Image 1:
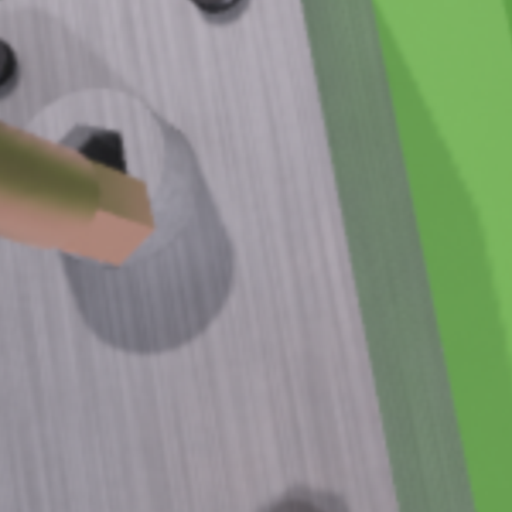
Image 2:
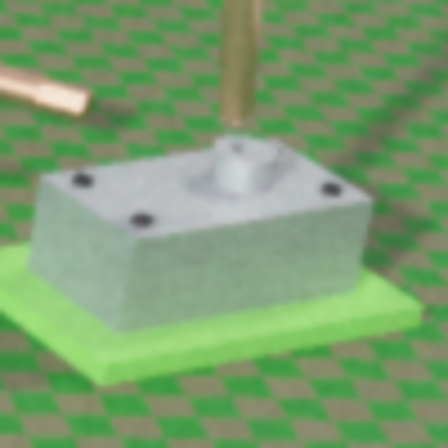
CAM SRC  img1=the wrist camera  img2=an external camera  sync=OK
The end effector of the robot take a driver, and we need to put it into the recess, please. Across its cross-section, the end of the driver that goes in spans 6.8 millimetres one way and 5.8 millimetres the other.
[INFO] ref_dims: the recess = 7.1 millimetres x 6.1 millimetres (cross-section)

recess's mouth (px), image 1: x=84, y=166
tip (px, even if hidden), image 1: x=111, y=218
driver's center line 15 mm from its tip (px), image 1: x=15, y=185
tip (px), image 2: x=236, y=115
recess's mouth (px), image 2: x=247, y=149
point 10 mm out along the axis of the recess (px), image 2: x=257, y=98
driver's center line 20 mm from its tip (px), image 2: x=242, y=13
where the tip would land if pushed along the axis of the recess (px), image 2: x=226, y=165
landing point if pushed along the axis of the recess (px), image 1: x=169, y=257
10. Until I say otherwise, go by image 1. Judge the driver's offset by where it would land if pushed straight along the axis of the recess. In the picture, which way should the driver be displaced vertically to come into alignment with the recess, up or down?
Up
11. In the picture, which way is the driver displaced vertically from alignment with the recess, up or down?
Down
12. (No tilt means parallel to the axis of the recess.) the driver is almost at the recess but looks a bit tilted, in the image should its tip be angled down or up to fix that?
its tip should be angled down.
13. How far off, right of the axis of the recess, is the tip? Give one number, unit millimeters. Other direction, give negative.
5.3
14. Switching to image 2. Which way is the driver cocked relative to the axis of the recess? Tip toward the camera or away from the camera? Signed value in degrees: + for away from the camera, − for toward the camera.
5.8
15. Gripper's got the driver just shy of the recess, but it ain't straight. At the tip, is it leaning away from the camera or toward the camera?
Away
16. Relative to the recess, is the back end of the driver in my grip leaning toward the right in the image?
No
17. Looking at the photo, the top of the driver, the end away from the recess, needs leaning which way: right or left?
right
